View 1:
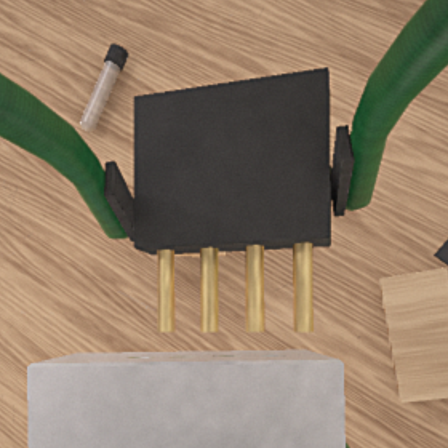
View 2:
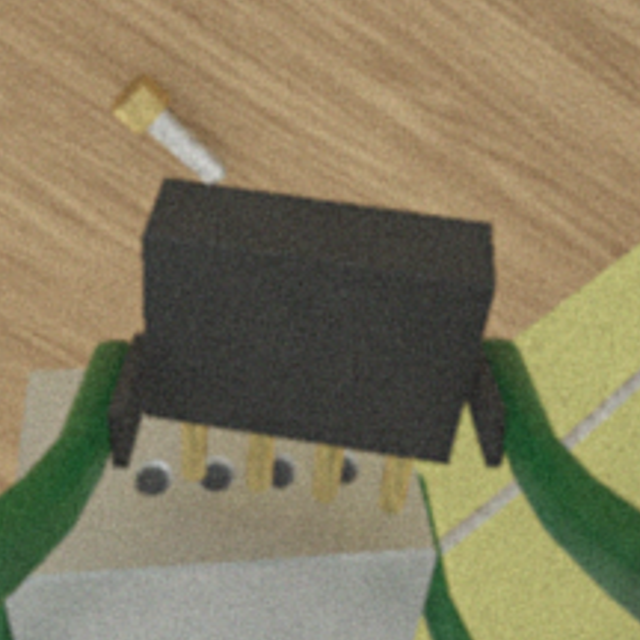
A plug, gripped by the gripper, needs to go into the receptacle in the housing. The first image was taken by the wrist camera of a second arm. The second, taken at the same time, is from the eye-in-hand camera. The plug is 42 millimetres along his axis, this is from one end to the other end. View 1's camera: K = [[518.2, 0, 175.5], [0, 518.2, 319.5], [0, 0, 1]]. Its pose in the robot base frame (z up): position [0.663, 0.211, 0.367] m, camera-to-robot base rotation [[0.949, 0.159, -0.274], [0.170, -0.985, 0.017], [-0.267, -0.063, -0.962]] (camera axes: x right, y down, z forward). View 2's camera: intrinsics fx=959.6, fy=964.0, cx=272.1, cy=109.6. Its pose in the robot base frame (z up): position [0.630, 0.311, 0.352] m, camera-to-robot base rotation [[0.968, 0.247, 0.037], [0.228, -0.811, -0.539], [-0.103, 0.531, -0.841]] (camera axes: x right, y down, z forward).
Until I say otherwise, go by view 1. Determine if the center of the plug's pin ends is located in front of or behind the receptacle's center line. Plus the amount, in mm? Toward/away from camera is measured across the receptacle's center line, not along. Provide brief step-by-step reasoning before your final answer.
View 1: tip at (231, 331), receptacle at (205, 356)
View 2: tip at (290, 486), receptacle at (247, 472)
Let g be the gap along the axis, d the offset away from view 1's camera, and s the offset to the right in view 1
s ≈ 4.8 mm
In view 1 it looks 4.2 mm out along the axis: 1.0 g + 0.07 d = 4.2
In view 2 it looks -1.3 mm out along the axis: 0.55 g + 0.83 d + 0.09 s = -1.3
Solving: g = 4.6 mm, d = -5.1 mm
So: 5.1 mm in front
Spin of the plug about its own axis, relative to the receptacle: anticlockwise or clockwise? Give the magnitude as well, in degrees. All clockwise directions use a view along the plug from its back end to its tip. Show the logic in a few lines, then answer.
Across its tip, its midline runs from (158, 332) to (312, 331)
Matched to the receptacle, that would run from (154, 332) to (310, 331)
So it's rolled about 14° clockwise
So: 14 degrees clockwise
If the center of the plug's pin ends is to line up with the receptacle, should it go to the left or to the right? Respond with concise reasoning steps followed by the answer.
Tip at (231, 331), receptacle at (205, 356)
Gap along the axis ≈ 4.5 mm
Pushed straight in, it lands at (232, 358)
Its miss has a component of 27.1 px to the right
Scale that way ≈ 5.64 px/mm
Offset = 27.1 / 5.64 = 4.8 mm
So: left
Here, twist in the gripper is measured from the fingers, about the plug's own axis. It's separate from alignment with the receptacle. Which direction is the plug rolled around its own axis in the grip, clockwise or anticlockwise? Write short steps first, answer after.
Across its tip, its midline runs from (158, 332) to (312, 331)
Square in the fingers, that would run from (156, 332) to (311, 331)
So it's rolled about 7° clockwise
So: clockwise
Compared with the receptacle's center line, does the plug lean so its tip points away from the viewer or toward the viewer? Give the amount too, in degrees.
1 degree toward
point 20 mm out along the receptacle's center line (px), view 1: (203, 247)
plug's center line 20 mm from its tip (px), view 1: (231, 216)
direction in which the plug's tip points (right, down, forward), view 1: [0.00, 1.00, -0.02]
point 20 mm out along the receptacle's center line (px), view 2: (252, 370)
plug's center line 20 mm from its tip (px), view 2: (303, 376)
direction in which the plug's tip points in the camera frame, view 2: [-0.06, 0.82, 0.57]
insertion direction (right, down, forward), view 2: [-0.05, 0.81, 0.59]
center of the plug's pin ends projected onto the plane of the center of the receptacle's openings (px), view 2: (288, 507)
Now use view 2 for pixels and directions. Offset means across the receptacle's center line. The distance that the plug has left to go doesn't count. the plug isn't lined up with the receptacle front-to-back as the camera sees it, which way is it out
forward, toward the camera
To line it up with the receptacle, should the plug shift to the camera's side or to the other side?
the other side
